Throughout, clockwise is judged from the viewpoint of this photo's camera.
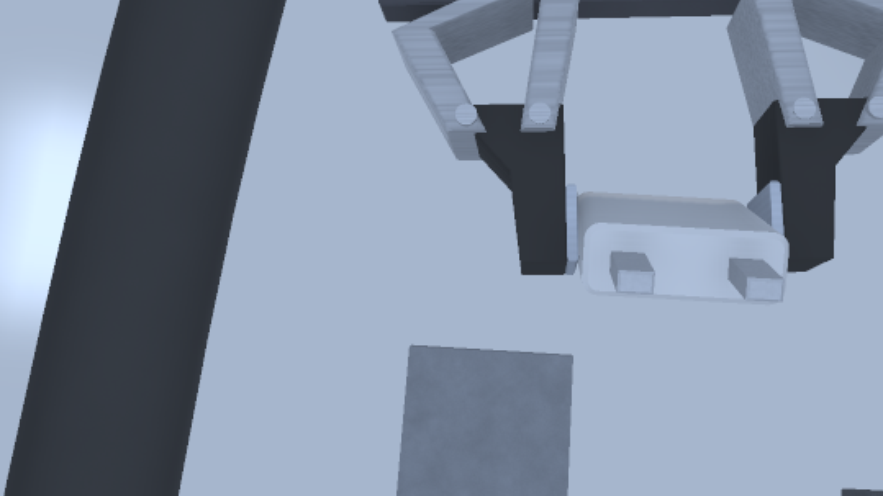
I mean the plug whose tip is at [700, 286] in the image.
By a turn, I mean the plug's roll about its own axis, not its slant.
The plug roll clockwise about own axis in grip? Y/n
yes
